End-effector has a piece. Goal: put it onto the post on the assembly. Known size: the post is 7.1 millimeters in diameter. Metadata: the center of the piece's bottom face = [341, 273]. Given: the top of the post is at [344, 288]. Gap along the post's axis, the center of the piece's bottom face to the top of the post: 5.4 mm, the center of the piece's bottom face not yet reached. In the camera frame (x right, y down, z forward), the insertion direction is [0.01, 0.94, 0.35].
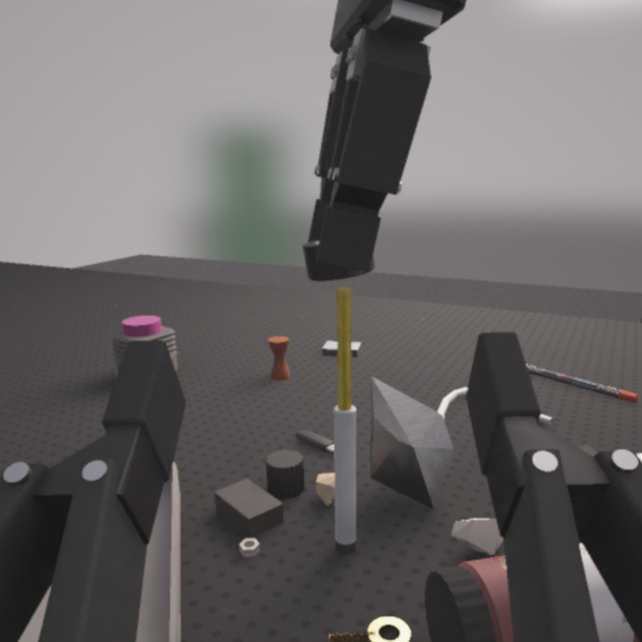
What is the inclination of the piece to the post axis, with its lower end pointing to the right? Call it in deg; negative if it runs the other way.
9

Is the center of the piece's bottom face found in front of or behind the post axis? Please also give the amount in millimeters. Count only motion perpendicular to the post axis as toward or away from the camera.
Hard to tell from this view: somewhere between 1 mm behind and 14 mm behind. I'd look again from closer, or from another side.
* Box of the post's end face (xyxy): [336, 287, 351, 290]
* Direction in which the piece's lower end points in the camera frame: [0.16, 0.93, 0.32]
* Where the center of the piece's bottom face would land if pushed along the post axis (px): [341, 284]
